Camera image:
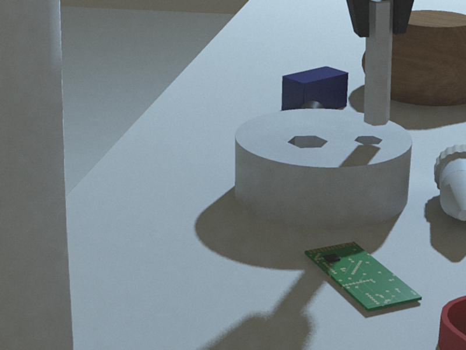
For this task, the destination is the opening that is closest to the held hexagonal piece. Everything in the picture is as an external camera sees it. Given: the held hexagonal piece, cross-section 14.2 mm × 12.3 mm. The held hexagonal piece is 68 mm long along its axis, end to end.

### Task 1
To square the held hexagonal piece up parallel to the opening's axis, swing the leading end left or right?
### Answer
Left
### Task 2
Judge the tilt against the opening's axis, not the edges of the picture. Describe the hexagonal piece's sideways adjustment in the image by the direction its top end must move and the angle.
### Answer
Right, 1.8°
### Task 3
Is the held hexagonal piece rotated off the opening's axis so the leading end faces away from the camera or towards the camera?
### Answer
Away
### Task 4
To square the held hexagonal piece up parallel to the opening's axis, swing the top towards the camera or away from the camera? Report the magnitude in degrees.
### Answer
3.9° away
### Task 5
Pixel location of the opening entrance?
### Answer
(368, 140)
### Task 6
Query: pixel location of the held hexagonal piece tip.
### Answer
(376, 121)
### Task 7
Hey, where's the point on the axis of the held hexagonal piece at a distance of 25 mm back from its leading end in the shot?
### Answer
(377, 78)
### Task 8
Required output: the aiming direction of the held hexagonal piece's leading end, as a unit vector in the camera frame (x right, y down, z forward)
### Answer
[0.04, 0.90, 0.43]
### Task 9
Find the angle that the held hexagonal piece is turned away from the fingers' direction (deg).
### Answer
3.4
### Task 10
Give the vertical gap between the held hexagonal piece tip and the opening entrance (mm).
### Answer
10.1
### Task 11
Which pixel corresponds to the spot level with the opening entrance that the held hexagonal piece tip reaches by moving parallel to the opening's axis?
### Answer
(375, 139)
